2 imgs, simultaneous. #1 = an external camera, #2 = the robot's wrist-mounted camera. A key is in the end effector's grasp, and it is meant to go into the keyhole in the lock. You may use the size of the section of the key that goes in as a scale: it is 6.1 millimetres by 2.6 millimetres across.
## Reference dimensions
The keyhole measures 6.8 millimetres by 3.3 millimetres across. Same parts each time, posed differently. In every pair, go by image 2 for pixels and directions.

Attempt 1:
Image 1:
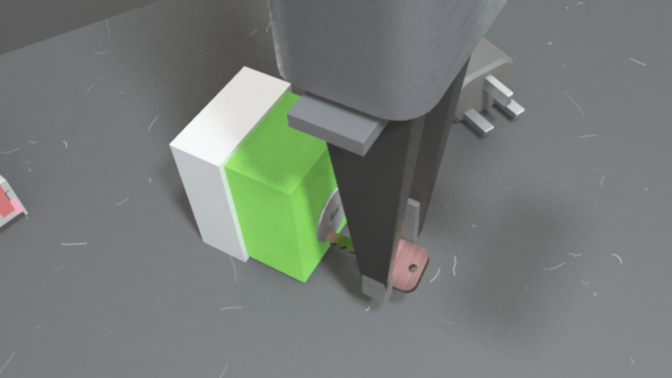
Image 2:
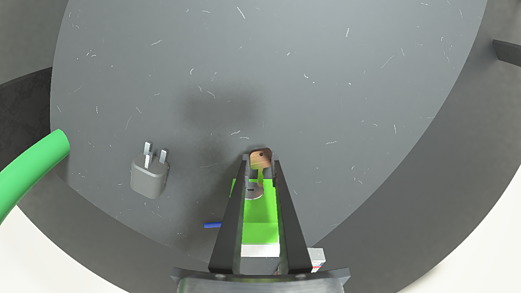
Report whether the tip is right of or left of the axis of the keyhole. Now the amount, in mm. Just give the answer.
11 mm right

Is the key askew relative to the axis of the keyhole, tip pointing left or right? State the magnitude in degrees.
0°

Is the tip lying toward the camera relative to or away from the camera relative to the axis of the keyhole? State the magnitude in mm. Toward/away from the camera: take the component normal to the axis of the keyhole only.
3 mm away

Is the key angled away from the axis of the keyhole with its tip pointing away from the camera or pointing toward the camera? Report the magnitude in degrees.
6° away
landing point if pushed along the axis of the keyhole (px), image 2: [260, 188]
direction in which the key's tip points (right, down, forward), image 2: [0.00, 0.83, 0.56]

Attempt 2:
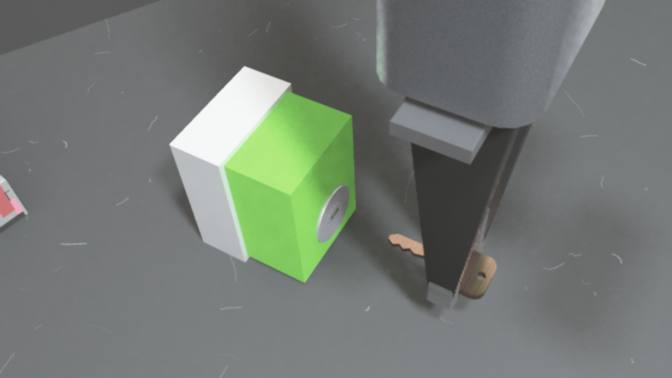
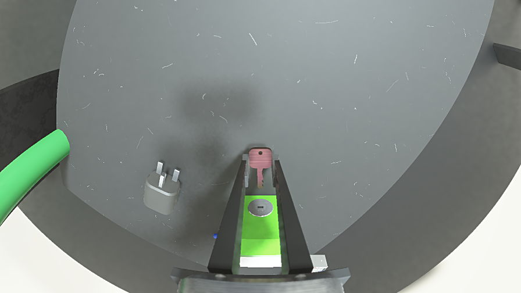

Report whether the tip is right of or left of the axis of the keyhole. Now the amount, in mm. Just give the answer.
0 mm

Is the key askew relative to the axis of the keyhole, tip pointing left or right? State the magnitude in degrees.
0°

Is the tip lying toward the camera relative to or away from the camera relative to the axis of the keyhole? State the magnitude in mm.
0 mm

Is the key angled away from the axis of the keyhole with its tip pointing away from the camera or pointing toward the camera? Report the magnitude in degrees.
0°
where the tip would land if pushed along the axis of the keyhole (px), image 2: [260, 207]
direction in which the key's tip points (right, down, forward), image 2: [0.00, 0.89, 0.46]

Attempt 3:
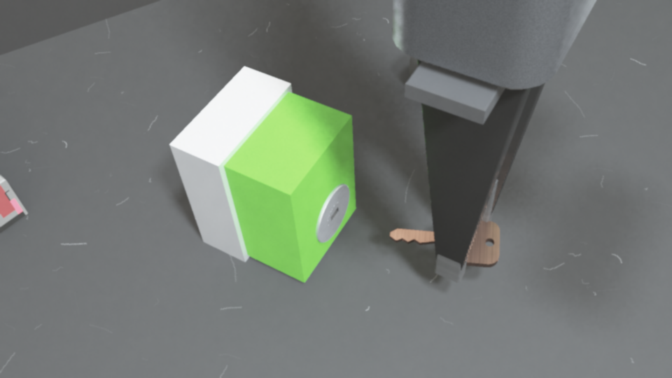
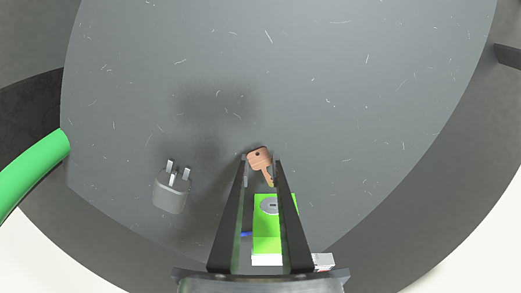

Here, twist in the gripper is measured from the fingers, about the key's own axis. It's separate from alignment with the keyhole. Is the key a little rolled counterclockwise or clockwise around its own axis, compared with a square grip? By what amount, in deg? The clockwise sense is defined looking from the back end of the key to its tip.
9° counterclockwise

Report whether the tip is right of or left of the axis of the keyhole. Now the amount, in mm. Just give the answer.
1 mm left

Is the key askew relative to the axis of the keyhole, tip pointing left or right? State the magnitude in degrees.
21° right

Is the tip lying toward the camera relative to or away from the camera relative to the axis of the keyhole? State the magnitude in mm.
0 mm

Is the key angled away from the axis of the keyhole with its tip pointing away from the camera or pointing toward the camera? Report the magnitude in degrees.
3° away
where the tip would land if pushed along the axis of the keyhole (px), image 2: [271, 205]
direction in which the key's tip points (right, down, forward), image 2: [0.36, 0.82, 0.45]

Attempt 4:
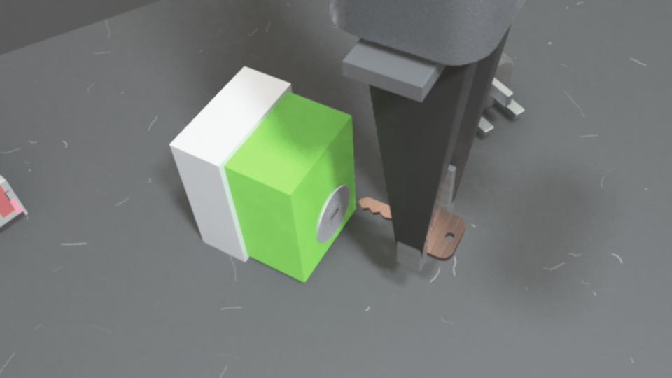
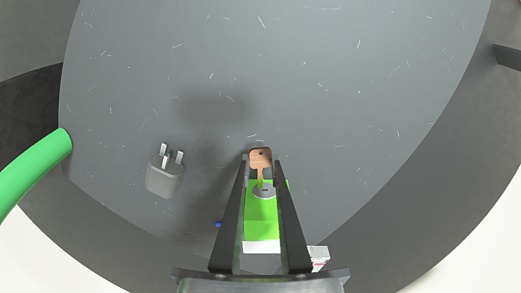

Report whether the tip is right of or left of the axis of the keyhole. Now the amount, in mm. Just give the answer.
5 mm left

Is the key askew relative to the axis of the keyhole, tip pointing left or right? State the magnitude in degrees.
1° right

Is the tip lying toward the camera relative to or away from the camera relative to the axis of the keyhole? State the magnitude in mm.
10 mm toward

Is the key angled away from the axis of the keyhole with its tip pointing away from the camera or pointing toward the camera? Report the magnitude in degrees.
0°
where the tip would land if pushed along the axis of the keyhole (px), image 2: [260, 195]
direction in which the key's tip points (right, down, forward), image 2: [0.00, 0.89, 0.46]

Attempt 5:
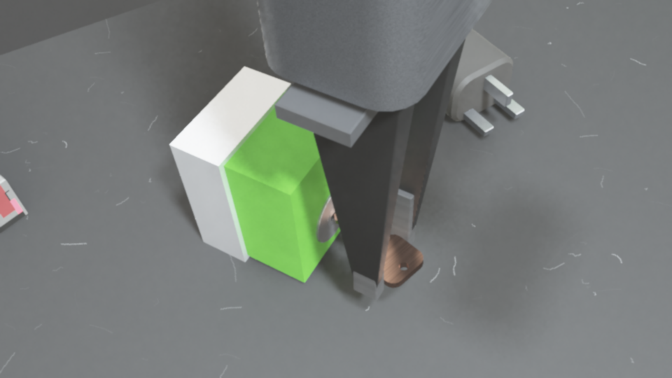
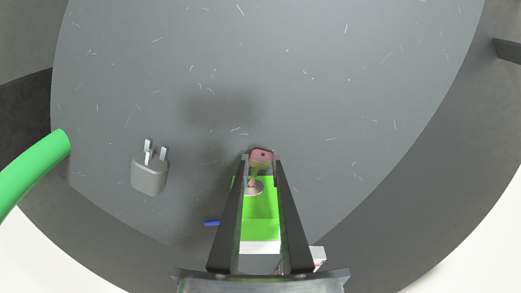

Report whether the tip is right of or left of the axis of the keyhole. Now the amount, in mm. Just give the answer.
0 mm

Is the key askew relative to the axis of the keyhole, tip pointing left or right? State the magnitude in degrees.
17° left

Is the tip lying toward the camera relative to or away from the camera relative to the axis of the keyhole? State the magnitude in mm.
0 mm

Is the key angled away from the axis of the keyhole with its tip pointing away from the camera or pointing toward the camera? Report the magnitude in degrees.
6° away
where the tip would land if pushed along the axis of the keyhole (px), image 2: [250, 186]
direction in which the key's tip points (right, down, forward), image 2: [-0.29, 0.81, 0.50]

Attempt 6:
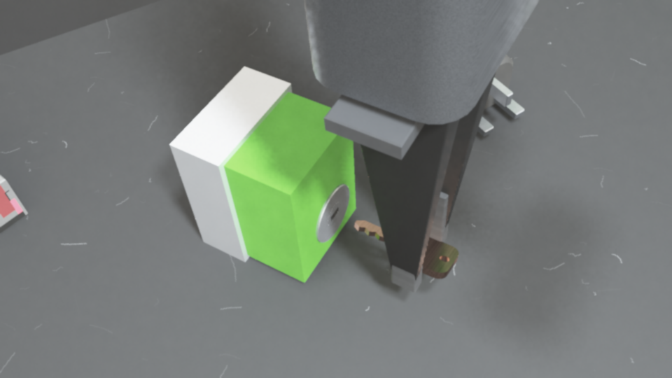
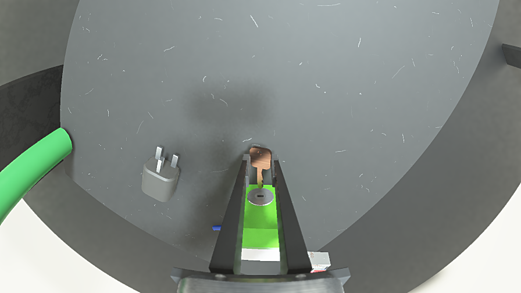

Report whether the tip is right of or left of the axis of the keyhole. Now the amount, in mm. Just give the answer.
0 mm

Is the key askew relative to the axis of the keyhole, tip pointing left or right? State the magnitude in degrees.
0°

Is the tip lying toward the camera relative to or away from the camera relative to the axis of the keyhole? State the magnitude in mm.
0 mm

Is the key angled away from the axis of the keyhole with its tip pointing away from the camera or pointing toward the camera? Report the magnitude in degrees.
0°
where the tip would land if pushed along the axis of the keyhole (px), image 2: [260, 196]
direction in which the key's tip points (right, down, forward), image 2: [0.00, 0.89, 0.46]
